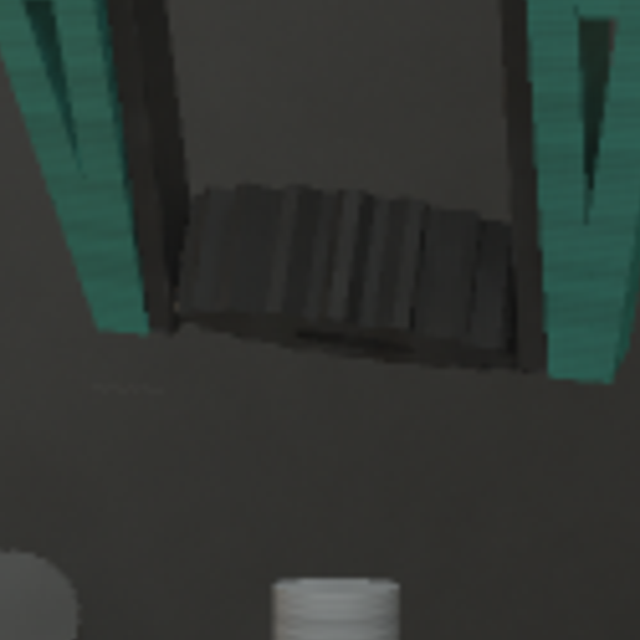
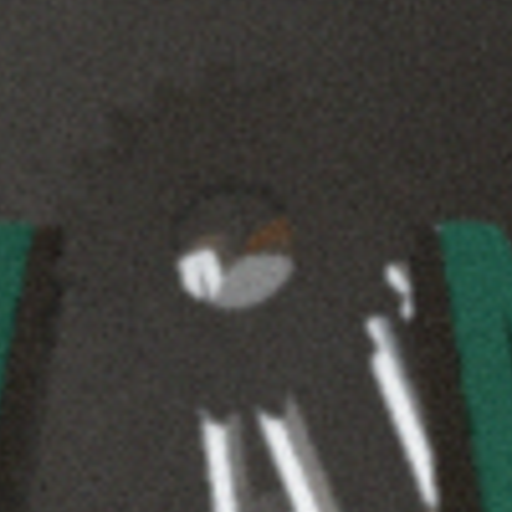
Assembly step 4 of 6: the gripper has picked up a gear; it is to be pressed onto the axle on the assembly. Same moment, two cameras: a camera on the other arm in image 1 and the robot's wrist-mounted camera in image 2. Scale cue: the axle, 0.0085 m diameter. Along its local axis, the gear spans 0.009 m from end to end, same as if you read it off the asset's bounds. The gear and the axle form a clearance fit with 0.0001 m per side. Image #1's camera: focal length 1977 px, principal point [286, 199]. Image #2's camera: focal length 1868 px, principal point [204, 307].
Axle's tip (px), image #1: [336, 585]
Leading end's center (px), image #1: [352, 341]
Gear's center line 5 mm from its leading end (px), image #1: [361, 272]
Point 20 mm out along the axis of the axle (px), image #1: [335, 288]
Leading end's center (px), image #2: [234, 252]
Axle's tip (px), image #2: [265, 305]
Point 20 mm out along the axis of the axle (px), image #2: [238, 329]
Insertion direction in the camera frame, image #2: [0.13, -0.09, 0.99]
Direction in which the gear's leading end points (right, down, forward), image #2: [0.03, 0.04, 1.00]
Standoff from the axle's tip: 16.4 mm
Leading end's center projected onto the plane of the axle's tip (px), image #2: [256, 240]
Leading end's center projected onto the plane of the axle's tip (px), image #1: [352, 577]
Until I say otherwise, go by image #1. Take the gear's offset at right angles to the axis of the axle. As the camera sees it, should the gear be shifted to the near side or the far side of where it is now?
the near side
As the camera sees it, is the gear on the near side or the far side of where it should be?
the far side
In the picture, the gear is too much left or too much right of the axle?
Too much right
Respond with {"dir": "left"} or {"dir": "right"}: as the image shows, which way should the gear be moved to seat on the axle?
{"dir": "left"}
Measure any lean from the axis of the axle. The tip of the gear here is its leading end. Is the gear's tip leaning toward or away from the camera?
It's leaning toward the camera.
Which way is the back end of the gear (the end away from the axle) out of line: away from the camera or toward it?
Away from the camera
